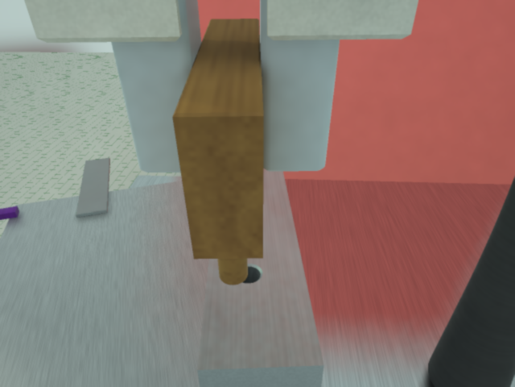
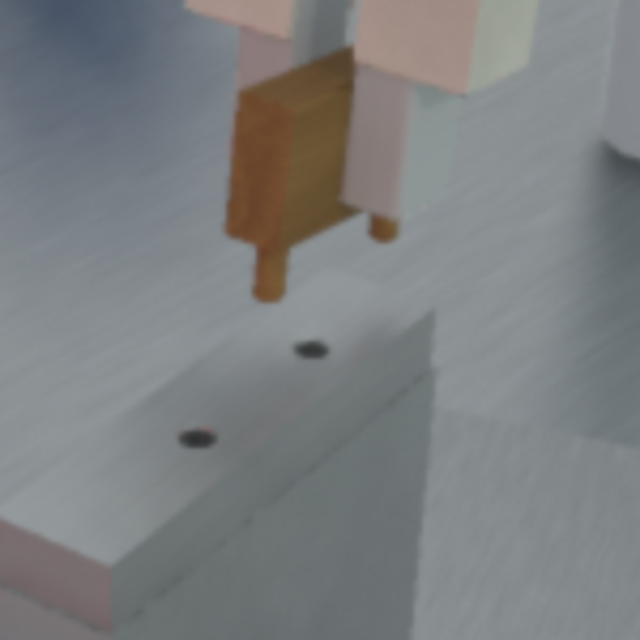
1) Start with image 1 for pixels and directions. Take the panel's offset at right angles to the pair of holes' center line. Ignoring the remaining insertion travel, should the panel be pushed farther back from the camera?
Yes.
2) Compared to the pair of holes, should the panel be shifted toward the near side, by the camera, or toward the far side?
Toward the far side, 20 mm.
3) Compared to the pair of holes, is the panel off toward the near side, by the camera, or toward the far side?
Toward the near side, 20 mm.
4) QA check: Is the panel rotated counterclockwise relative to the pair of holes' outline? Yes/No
No
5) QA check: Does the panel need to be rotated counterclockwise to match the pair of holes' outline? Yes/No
Yes
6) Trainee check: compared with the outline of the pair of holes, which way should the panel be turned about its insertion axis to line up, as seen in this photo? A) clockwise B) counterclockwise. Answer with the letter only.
B
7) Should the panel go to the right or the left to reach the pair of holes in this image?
The right
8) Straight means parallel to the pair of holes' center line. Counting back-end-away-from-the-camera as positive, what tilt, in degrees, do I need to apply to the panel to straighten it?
6.1 degrees
